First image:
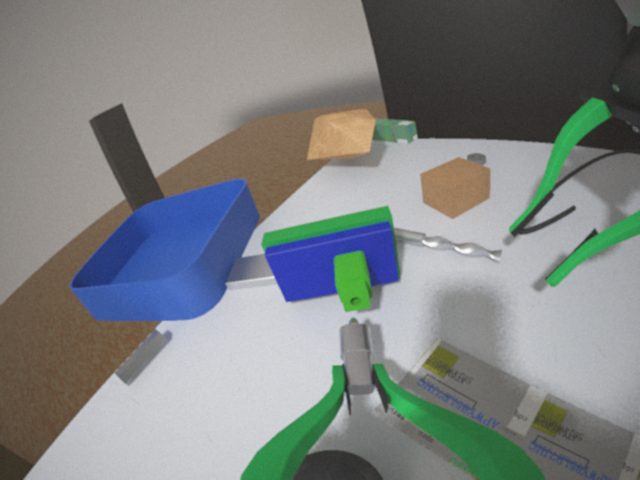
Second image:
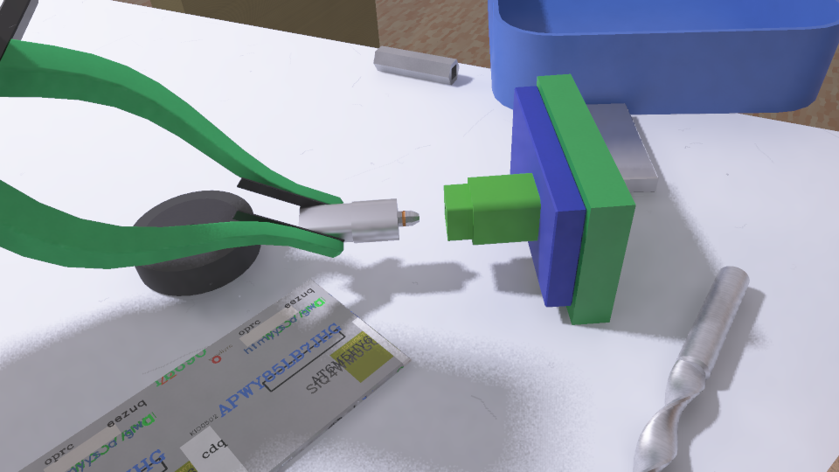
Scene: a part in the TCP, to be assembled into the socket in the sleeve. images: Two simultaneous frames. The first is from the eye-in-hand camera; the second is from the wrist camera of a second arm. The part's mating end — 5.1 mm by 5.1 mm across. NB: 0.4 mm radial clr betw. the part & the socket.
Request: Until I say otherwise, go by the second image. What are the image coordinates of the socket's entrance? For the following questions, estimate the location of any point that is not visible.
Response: [445, 213]
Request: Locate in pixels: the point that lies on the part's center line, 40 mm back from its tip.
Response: [303, 225]
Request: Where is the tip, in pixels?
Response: [419, 217]
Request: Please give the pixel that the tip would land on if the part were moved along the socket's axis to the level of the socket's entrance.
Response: [445, 215]
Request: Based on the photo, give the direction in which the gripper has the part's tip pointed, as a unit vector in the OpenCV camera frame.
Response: [1.00, -0.07, 0.00]
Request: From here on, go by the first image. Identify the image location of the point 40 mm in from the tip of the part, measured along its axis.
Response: [359, 388]
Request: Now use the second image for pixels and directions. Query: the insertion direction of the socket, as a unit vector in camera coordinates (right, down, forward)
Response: [1.00, -0.07, 0.00]
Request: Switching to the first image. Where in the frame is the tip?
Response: [353, 319]
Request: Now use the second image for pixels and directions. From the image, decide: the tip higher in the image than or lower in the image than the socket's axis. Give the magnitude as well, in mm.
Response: Lower, 0.9 mm
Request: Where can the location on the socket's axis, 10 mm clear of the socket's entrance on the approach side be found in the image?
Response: [416, 215]
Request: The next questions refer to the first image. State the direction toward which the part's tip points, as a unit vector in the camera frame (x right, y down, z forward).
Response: [0.00, -0.57, 0.82]
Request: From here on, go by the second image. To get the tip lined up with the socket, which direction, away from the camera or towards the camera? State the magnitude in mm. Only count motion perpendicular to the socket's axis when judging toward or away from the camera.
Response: Towards, 4.1 mm
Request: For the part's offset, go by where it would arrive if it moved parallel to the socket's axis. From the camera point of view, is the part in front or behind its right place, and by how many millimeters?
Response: Behind, 4.1 mm
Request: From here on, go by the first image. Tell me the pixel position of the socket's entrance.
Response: [355, 301]
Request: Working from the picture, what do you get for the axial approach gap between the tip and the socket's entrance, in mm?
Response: 9.0 mm
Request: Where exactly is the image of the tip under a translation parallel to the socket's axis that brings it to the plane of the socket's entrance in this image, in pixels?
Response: [352, 306]
